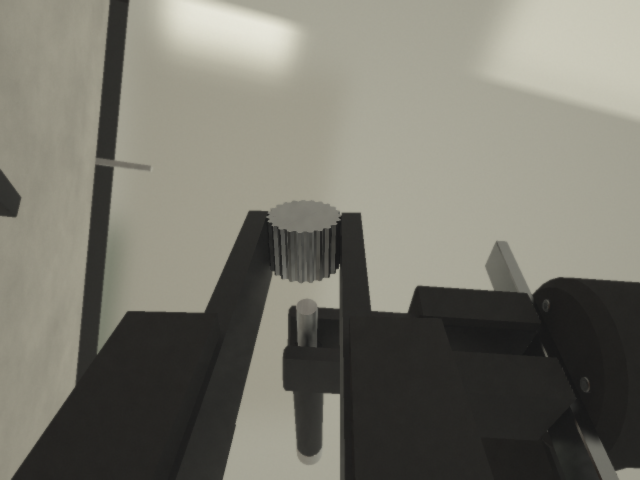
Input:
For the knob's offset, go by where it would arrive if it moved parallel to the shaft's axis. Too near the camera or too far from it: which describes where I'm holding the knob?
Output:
Too near the camera.
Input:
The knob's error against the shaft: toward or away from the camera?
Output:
Toward
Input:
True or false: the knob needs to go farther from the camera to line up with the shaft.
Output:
True
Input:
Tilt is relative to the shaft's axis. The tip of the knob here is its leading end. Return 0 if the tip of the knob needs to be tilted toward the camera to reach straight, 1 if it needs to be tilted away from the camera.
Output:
1
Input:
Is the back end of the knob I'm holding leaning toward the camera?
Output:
No.
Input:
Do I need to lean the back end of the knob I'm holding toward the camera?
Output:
Yes.
